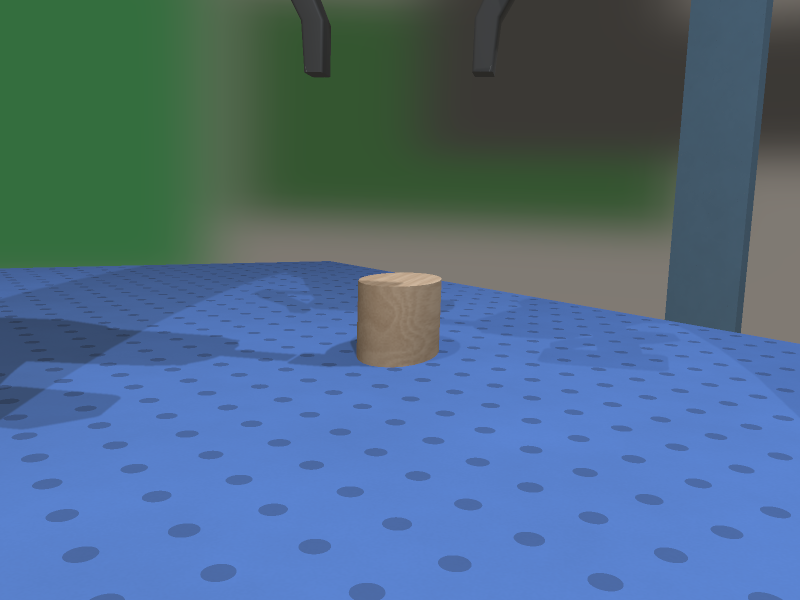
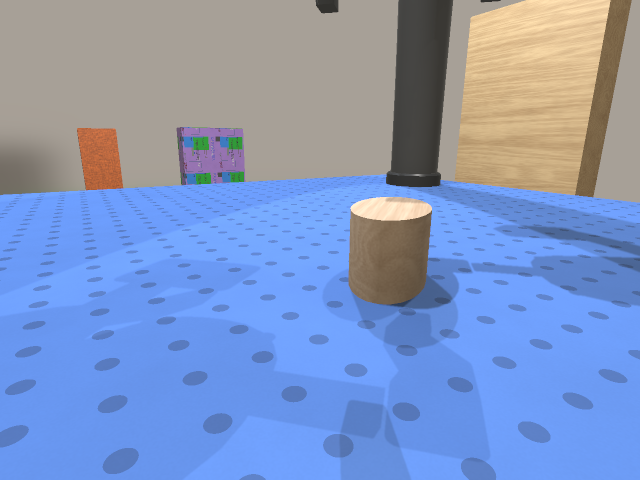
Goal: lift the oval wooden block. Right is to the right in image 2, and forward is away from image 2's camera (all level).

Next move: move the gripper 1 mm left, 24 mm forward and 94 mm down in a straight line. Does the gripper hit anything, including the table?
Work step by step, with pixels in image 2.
Path of the gripper's tip: (406, 3) to (386, 187)
Height above the table: 137 mm to 43 mm
Nothing is in the way.
Answer: No.
